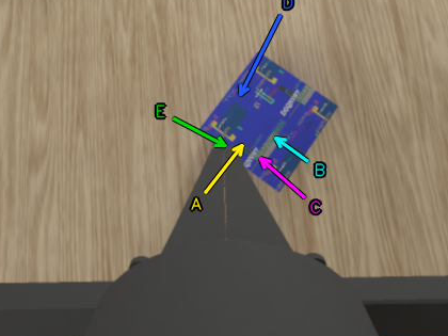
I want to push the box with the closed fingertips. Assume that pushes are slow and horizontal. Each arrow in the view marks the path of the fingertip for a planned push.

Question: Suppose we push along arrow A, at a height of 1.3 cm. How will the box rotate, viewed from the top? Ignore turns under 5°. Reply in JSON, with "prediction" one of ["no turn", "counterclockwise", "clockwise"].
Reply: {"prediction": "no turn"}
